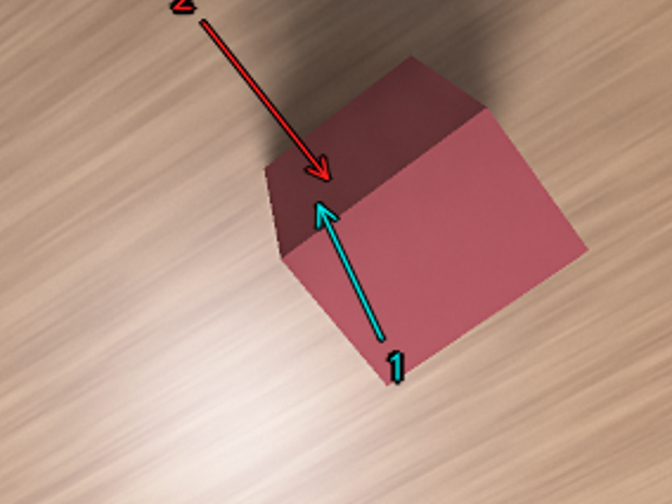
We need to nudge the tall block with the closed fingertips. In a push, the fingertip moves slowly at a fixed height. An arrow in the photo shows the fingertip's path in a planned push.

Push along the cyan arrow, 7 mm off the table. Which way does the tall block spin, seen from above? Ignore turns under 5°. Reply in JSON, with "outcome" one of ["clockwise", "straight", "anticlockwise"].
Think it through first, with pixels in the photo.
The push goes from (381, 338) to (319, 205).
In the photo, it goes mostly up.
The center of mass is at (400, 202). Projected to the push's height, it's at (380, 171).
The push's line passes left of the center of mass.
Pushing up, left of the center of mass, turns it clockwise.
Answer: {"outcome": "clockwise"}
